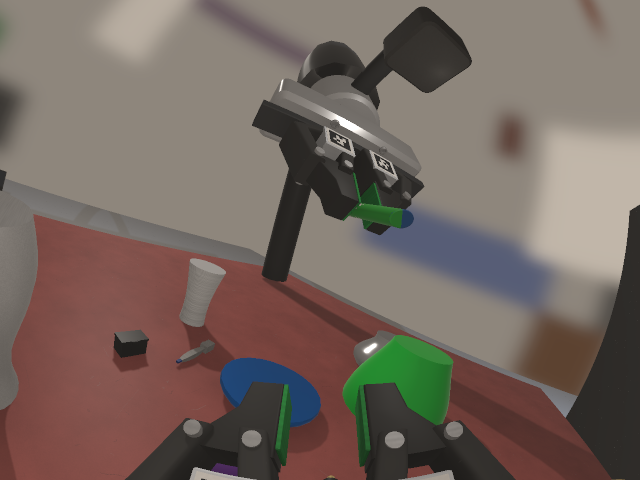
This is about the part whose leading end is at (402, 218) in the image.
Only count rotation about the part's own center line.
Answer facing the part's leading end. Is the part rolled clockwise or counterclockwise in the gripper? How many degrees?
18 deg counterclockwise
